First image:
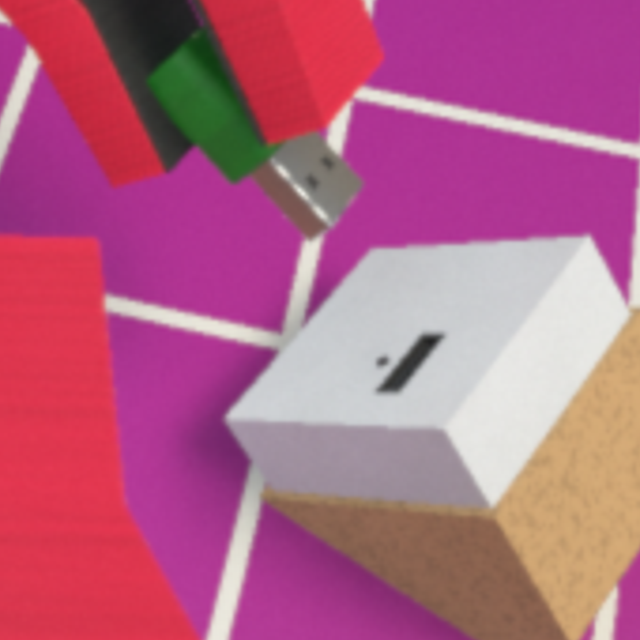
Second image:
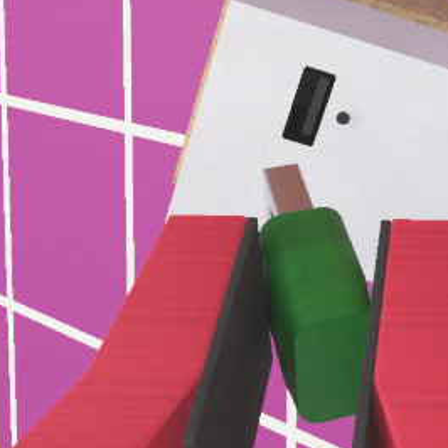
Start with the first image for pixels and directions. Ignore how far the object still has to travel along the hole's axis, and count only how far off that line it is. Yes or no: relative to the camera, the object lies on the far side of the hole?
Yes

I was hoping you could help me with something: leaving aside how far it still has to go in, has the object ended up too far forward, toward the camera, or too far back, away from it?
back

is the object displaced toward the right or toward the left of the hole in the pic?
toward the right

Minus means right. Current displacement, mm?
-2.0 mm

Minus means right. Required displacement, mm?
2.0 mm

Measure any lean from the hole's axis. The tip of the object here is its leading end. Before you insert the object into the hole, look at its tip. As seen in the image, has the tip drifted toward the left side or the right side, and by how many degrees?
The right side, 11 degrees

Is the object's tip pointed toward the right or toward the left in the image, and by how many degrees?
Toward the right, 11°

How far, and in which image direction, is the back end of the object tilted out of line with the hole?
11° to the left

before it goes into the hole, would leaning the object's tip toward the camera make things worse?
yes

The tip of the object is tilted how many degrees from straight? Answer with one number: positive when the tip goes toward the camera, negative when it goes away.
+15°
